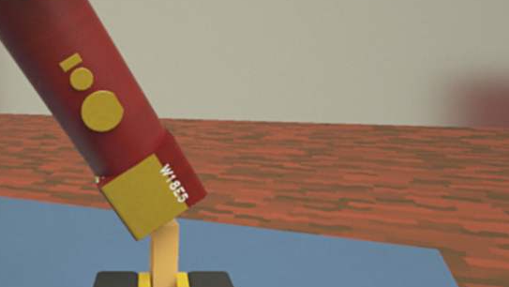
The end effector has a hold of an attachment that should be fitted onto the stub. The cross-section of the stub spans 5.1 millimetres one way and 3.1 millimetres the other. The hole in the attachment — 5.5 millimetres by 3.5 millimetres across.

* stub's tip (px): [164, 222]
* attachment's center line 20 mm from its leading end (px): [107, 116]
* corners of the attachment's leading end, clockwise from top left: [122, 206], [185, 165], [209, 195], [136, 244]
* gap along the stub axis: 6.5 mm
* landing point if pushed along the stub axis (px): [162, 232]

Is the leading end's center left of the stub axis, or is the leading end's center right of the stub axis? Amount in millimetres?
0.4 mm left

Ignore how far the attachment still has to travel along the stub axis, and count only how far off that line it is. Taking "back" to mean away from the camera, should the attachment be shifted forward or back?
back

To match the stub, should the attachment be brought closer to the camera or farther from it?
Farther

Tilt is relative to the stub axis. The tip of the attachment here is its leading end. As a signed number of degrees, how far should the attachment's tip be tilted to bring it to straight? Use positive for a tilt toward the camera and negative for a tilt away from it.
+10.9°

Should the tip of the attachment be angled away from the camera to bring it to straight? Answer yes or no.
no

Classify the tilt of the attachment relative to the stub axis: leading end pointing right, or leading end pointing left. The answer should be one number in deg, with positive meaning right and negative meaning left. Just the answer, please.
+28.8

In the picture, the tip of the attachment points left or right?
right
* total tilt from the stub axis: 30.6°
